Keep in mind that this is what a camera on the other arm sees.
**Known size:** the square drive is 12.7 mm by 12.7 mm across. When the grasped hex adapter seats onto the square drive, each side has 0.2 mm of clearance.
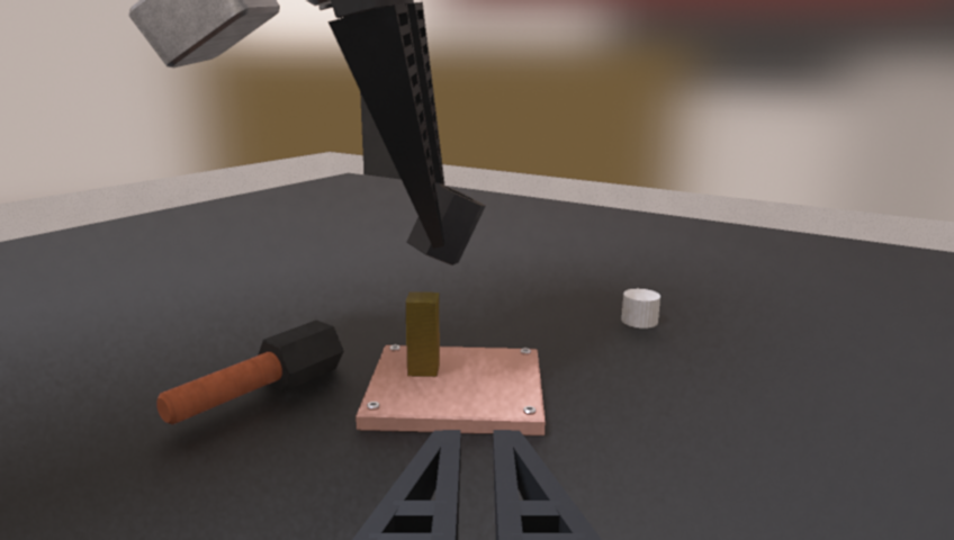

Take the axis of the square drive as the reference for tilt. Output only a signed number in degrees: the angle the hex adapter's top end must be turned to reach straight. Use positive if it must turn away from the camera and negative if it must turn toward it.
-6

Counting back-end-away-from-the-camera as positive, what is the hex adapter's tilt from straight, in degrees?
6 degrees

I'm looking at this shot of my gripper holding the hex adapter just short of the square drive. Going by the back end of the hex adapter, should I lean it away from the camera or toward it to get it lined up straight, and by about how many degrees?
Toward the camera, 6°

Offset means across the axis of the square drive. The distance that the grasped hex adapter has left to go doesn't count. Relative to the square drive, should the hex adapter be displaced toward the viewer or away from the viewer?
Toward the viewer

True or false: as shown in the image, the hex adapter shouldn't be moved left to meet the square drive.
False

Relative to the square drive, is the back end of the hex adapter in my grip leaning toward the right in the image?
Yes
